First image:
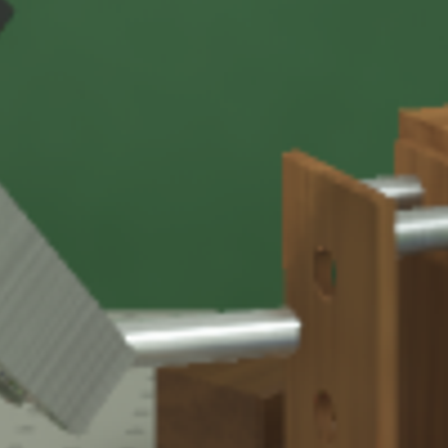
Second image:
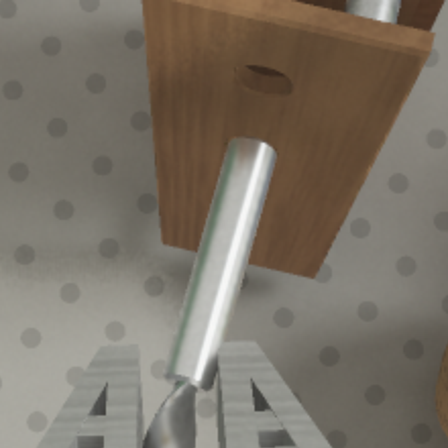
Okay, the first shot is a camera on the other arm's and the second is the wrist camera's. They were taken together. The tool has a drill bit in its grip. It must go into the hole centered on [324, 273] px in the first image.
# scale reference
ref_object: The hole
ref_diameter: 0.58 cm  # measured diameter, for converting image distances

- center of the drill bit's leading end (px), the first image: (294, 330)
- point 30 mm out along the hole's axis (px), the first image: (73, 305)
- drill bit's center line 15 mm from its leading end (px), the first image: (168, 341)
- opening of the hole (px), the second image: (262, 82)
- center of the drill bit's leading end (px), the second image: (253, 145)
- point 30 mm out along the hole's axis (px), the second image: (194, 375)
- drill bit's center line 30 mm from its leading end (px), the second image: (176, 418)
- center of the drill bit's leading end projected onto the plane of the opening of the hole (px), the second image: (262, 109)
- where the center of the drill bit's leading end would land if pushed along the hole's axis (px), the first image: (326, 326)
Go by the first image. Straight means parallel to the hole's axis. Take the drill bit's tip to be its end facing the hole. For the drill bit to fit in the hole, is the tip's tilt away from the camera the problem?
No
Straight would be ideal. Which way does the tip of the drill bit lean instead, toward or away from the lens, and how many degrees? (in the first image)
Toward the lens, 2°
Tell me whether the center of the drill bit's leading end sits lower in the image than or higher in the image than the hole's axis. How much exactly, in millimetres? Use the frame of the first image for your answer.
lower, 6 mm
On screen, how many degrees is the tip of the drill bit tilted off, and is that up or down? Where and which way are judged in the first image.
3°, down
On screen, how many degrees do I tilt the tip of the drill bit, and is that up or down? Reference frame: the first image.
3°, up
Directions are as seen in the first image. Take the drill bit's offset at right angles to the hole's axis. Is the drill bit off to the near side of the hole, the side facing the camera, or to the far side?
far
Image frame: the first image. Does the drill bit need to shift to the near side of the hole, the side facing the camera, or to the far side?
near
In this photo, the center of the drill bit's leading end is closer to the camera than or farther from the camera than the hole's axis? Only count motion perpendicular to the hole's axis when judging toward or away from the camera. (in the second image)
farther
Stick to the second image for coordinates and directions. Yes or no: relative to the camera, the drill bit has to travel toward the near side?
Yes
